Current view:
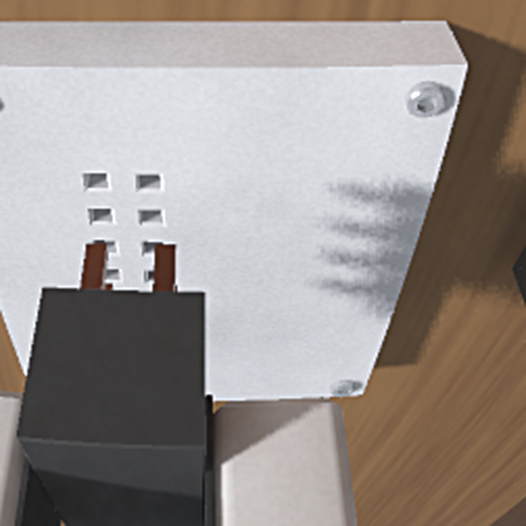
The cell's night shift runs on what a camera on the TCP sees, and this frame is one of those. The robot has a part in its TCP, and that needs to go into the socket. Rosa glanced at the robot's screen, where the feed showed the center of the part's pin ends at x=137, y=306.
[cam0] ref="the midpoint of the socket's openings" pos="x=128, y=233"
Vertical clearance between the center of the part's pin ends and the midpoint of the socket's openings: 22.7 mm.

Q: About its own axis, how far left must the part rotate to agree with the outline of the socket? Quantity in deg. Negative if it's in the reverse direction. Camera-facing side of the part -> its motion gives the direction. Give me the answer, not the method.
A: 0
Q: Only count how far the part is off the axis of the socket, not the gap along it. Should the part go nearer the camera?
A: No
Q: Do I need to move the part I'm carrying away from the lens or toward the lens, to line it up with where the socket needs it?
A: I need to move it away from the lens.
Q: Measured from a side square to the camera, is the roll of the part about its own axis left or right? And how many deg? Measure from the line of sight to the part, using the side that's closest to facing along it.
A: Left, 6°
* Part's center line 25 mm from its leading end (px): x=125, y=486
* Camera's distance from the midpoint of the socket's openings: 11.8 cm
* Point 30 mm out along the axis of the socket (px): x=114, y=396
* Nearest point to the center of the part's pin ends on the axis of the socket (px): x=117, y=352
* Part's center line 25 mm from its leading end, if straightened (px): x=125, y=486
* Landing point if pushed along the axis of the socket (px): x=147, y=183
